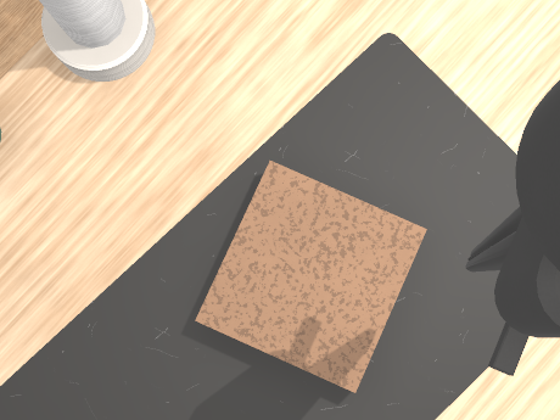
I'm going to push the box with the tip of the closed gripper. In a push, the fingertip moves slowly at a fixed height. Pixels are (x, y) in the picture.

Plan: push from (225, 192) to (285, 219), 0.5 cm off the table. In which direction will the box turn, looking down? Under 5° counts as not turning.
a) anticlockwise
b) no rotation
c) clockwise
c
